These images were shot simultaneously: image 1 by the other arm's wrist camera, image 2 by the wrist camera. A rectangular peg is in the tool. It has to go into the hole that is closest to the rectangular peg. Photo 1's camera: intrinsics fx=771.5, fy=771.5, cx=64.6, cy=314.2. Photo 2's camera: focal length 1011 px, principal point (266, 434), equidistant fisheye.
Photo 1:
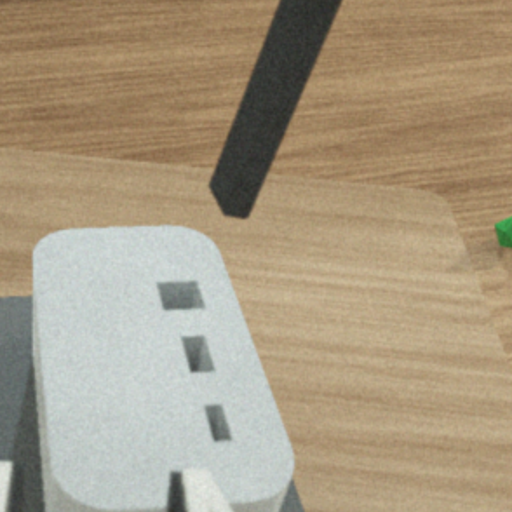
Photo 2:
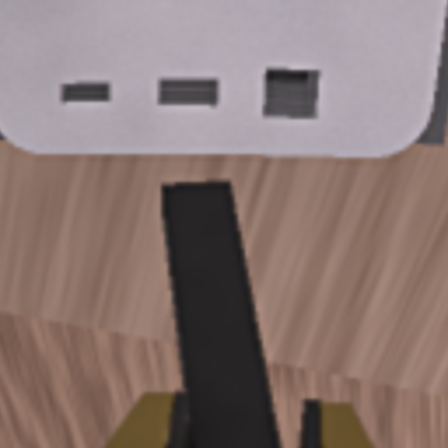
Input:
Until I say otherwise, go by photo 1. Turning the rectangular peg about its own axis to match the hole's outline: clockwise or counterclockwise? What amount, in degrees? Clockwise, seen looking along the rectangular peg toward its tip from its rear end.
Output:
0°
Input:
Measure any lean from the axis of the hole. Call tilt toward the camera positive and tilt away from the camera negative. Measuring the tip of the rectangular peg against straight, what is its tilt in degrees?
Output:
+10°
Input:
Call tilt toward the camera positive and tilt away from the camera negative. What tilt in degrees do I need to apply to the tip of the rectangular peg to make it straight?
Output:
-10°
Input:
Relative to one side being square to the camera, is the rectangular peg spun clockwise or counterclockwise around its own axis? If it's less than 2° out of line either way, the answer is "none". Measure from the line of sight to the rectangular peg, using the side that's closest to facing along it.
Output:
Counterclockwise
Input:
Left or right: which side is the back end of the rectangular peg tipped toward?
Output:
Right
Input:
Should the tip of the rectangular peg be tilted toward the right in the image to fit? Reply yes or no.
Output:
yes
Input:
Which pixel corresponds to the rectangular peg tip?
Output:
(226, 205)
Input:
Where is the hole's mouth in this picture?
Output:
(197, 353)
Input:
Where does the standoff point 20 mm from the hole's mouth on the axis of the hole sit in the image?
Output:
(212, 282)
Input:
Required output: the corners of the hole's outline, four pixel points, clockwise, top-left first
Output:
(180, 336), (204, 335), (216, 371), (190, 373)
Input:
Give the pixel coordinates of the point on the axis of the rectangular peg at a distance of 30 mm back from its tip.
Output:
(293, 40)
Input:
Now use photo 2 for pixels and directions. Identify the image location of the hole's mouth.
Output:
(188, 92)
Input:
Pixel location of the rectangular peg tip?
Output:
(194, 191)
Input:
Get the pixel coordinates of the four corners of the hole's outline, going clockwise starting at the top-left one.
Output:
(158, 78), (218, 78), (217, 105), (158, 105)
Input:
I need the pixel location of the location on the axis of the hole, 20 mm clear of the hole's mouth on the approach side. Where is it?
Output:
(187, 139)
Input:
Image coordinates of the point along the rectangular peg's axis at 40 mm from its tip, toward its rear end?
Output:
(229, 407)
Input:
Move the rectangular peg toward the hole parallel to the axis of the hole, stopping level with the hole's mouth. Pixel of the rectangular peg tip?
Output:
(195, 93)
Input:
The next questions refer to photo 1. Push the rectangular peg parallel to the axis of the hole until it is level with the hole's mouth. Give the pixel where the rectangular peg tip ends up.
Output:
(197, 349)
